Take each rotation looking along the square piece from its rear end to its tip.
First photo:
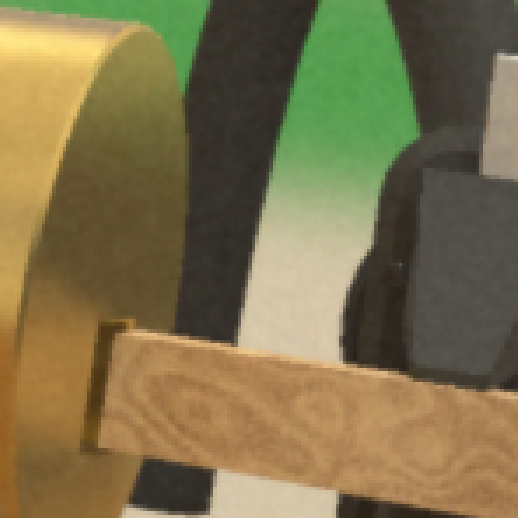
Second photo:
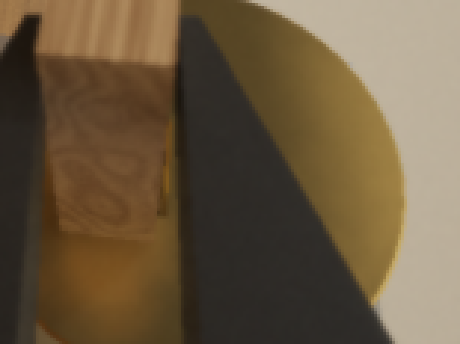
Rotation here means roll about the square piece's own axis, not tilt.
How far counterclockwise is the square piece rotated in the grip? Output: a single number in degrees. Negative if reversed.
-5.3
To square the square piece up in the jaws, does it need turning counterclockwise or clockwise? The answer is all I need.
Counterclockwise
